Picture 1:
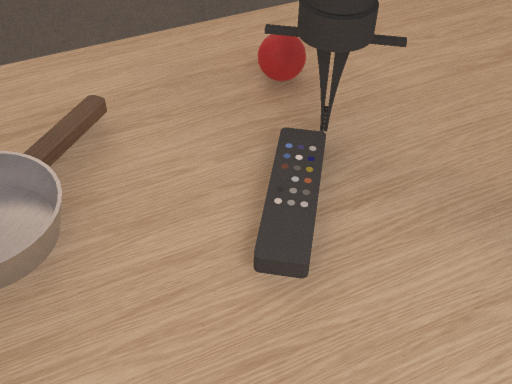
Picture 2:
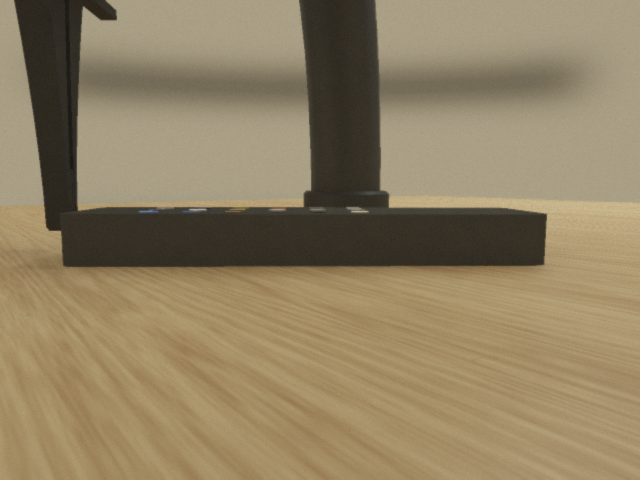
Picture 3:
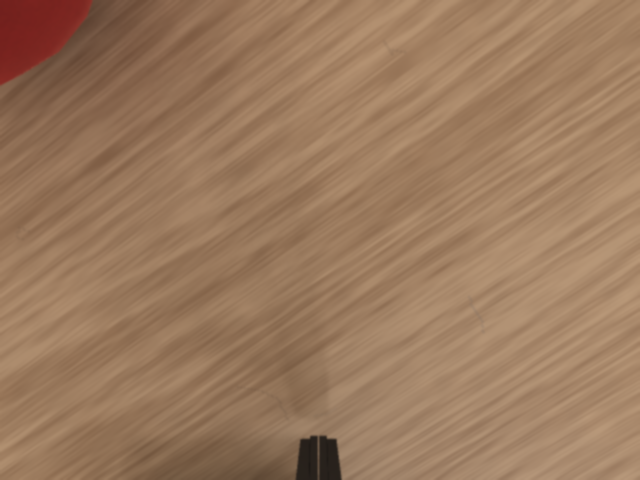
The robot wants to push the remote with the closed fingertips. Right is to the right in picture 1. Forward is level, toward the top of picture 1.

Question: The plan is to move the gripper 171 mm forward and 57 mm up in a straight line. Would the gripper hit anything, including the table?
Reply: No
